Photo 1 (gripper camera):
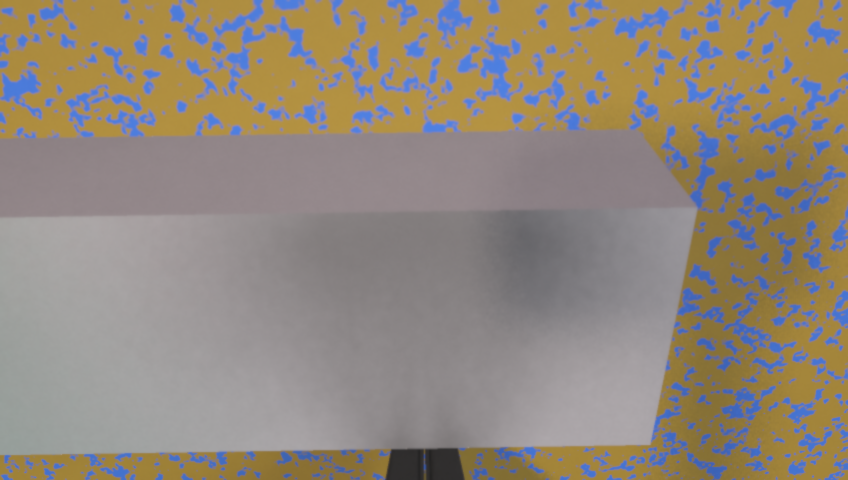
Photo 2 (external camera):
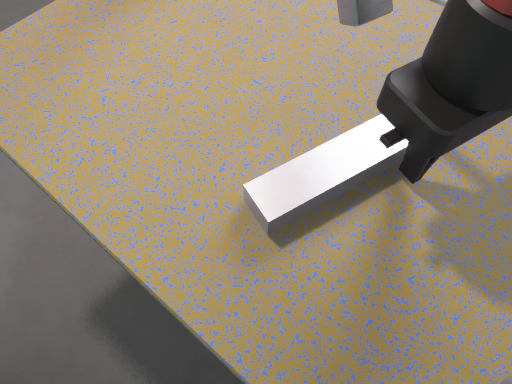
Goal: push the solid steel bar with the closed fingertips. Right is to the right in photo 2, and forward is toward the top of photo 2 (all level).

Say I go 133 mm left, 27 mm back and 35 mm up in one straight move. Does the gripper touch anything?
Yes.
